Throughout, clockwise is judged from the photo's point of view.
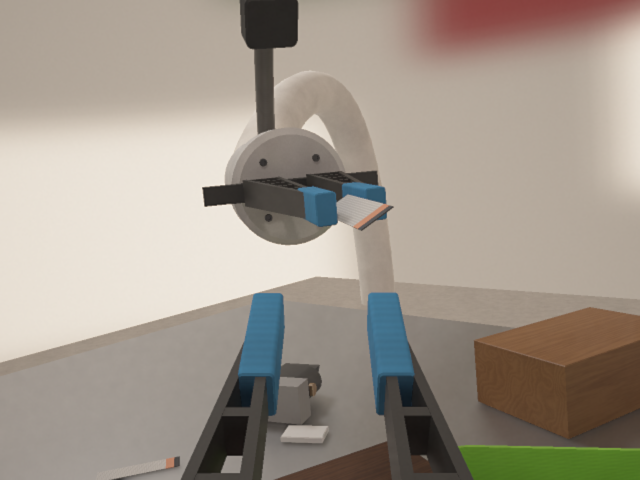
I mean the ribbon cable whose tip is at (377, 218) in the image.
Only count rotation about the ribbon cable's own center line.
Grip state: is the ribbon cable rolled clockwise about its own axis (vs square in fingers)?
No
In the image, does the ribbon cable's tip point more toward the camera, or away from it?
Toward
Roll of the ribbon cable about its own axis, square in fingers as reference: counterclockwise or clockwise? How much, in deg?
Counterclockwise, 30°
